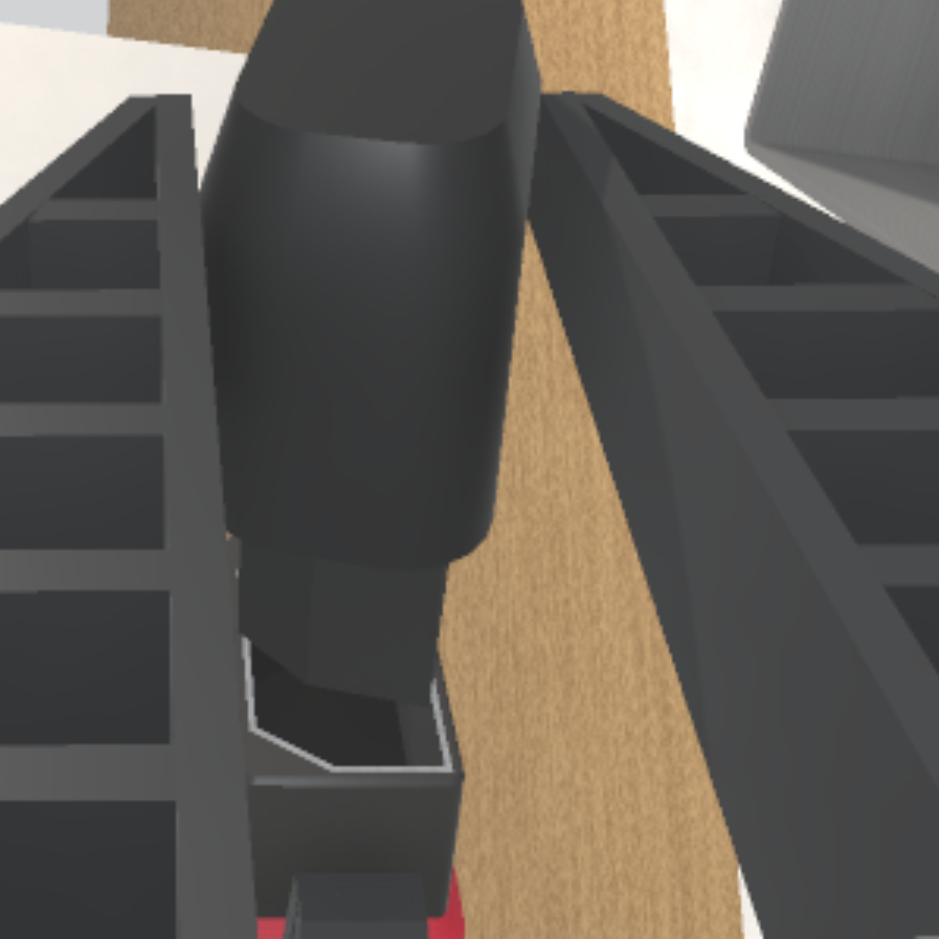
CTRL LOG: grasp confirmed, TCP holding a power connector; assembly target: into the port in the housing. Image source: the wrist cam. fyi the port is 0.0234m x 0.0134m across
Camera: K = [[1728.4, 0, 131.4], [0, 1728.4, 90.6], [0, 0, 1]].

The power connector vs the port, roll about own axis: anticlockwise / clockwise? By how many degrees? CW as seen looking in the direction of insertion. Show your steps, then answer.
Across its tip, its midline runs from (260, 554) to (446, 586)
Matched to the port, that would run from (258, 570) to (445, 569)
So it's rolled about 15° clockwise
Answer: Clockwise, 15 deg
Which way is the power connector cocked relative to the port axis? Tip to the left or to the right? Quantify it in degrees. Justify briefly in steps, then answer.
Tip at (352, 569)
30 mm back along its center line: (375, 203)
If it were straight, that would be at (382, 203)
The difference has a component of 6.3 px to the left
At about 16.14 px/mm, that's 6.3 / 16.14 = 0.4 mm
Its rear end leans asin(0.4 / 30) = 1° that way, so its tip points to the right
Answer: Right, 1 deg
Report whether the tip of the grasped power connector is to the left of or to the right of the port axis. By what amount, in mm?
Right, 0.8 mm
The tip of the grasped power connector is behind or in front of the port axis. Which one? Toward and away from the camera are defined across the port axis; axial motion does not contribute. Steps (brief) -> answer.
Tip at (352, 569), port at (335, 646)
Gap along the axis ≈ 14.7 mm
Pushed straight in, it lands at (339, 721)
Its miss has a component of 73.7 px toward the viewer
Scale that way ≈ 9.84 px/mm
Offset = 73.7 / 9.84 = 7.5 mm
Answer: In front
